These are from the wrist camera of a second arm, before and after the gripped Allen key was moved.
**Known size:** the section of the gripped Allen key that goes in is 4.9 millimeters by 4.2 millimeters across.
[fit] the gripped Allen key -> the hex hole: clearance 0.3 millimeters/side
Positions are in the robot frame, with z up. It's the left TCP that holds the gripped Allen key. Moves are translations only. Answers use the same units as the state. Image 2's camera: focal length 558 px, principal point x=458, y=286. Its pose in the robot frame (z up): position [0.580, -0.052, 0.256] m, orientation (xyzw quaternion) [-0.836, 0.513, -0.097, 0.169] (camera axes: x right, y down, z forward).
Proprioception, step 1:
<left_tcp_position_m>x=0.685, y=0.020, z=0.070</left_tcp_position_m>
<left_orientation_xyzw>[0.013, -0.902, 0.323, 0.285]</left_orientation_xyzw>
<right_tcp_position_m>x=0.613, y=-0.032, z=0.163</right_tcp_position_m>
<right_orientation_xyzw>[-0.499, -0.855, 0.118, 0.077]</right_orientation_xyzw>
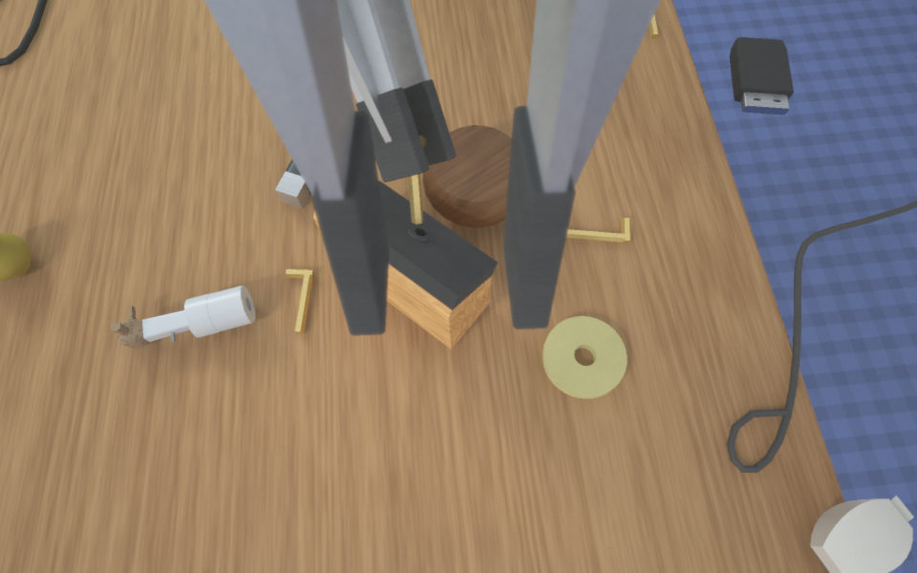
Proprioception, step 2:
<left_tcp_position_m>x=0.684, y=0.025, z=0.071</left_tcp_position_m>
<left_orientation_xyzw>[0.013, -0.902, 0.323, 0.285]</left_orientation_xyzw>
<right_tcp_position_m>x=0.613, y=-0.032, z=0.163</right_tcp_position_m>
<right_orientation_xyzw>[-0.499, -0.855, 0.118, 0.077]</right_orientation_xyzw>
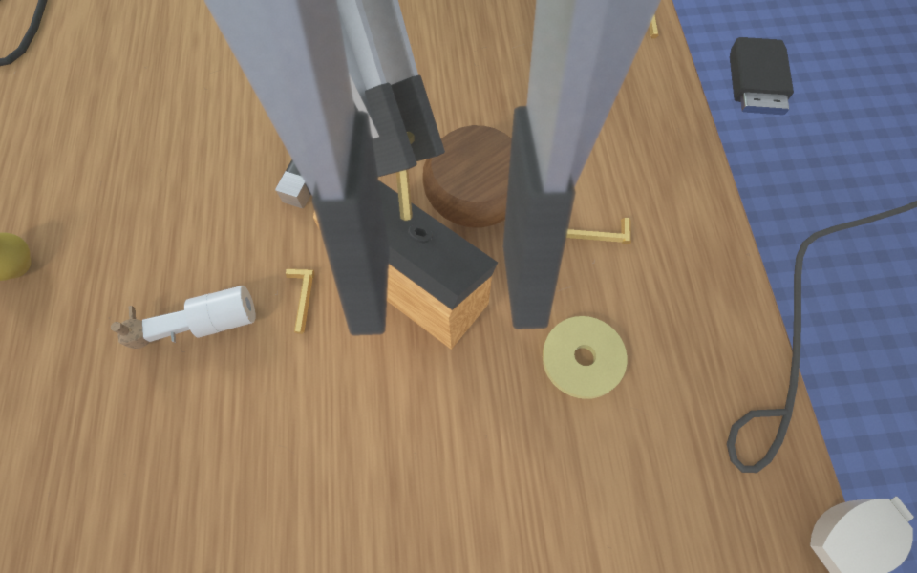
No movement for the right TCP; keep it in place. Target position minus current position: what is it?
x=0.000, y=0.000, z=0.000
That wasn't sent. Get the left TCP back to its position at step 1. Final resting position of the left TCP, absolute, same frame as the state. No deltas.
x=0.685, y=0.020, z=0.070
